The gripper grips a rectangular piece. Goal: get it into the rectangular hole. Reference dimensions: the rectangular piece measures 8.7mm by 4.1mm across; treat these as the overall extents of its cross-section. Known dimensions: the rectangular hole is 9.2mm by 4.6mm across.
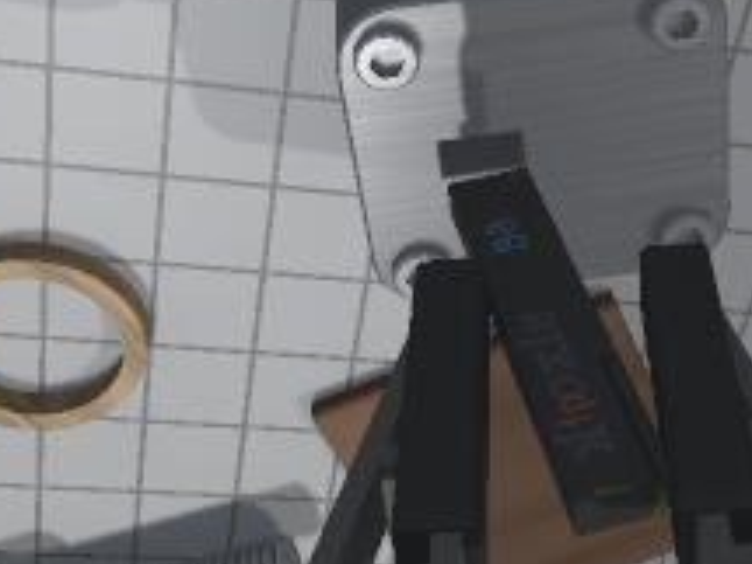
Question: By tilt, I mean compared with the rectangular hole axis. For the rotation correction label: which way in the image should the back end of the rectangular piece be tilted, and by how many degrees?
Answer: Left, 9°
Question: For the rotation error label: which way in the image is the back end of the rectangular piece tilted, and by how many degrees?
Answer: Right, 9°
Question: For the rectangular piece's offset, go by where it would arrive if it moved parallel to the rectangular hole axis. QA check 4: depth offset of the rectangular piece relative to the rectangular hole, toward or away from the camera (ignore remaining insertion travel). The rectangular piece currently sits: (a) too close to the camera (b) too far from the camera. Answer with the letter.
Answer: b
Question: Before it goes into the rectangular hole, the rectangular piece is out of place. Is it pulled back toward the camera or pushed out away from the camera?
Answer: Pushed out
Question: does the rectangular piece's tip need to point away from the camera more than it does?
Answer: yes
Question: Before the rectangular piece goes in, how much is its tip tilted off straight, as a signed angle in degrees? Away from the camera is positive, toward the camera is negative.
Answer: -3°
